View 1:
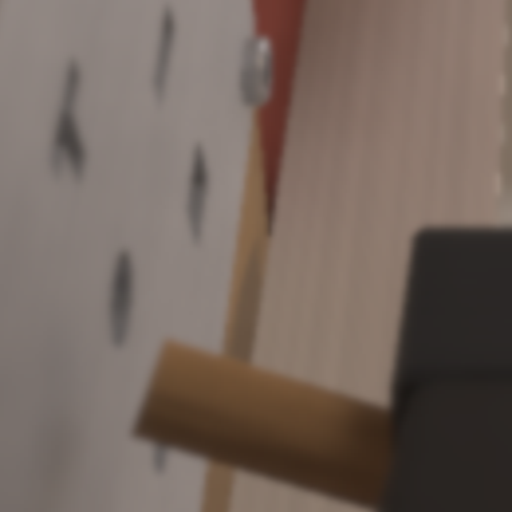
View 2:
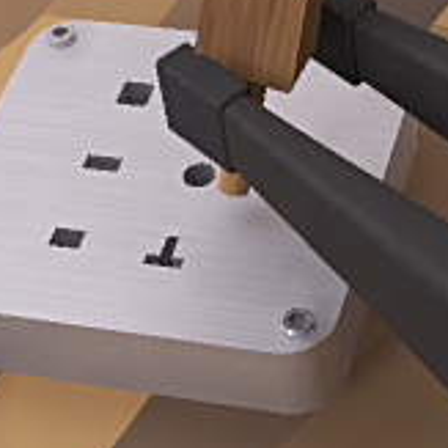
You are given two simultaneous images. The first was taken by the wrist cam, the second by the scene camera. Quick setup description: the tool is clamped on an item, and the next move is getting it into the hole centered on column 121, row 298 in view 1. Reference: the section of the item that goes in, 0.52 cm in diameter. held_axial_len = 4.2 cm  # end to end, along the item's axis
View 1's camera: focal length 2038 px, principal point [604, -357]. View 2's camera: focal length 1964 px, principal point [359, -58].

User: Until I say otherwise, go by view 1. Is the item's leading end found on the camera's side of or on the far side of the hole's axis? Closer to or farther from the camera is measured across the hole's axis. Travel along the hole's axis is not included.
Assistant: camera's side
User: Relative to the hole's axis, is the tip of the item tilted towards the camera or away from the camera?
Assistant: towards
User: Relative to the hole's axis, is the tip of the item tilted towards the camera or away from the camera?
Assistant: towards
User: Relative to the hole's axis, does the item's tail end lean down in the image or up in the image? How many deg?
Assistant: down, 17°
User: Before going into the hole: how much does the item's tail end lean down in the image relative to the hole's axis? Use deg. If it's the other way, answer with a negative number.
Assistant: +17
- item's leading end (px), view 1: [148, 386]
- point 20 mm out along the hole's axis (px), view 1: [462, 297]
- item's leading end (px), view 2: [233, 188]
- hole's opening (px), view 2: [199, 174]
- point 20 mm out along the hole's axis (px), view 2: [182, 86]
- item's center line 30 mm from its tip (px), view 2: [260, 25]
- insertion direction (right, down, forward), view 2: [0.08, 0.78, 0.62]
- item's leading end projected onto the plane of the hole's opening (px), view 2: [236, 203]
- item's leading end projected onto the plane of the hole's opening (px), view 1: [83, 386]
